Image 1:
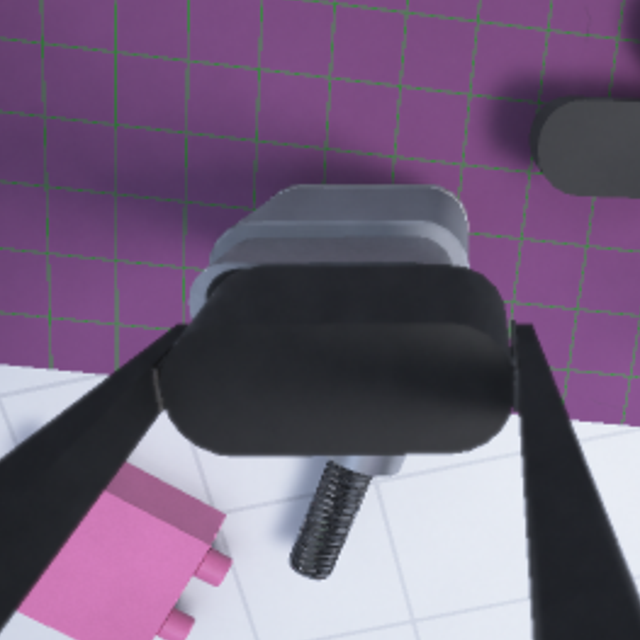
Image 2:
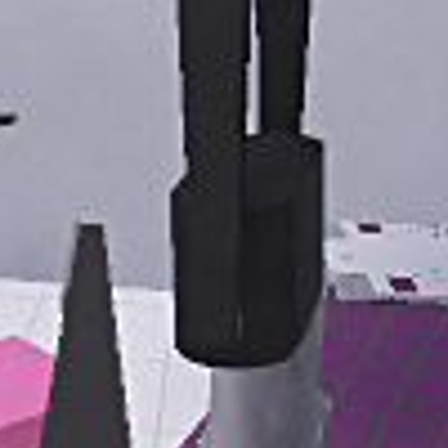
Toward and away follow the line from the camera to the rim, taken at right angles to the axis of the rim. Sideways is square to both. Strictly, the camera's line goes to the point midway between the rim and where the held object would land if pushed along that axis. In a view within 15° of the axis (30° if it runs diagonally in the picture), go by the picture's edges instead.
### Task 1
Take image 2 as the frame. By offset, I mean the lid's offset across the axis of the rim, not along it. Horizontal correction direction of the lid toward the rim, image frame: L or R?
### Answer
R
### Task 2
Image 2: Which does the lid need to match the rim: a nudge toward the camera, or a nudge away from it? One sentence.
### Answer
It needs a nudge away from the camera.
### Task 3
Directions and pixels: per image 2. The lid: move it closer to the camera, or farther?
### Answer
Farther
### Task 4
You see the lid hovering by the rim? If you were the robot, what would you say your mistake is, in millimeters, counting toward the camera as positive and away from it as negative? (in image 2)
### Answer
+5.6 mm
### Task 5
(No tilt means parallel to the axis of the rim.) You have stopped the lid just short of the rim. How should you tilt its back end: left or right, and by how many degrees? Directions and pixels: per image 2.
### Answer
Right, 5°
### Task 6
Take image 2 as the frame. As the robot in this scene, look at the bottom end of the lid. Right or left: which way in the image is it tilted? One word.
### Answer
right
